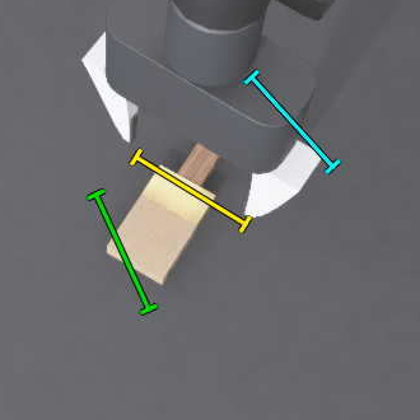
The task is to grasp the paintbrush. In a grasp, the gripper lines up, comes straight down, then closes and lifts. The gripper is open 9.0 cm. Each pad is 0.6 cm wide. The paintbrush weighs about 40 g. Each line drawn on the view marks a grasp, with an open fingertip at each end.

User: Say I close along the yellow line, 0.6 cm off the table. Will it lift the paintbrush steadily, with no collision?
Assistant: Yes
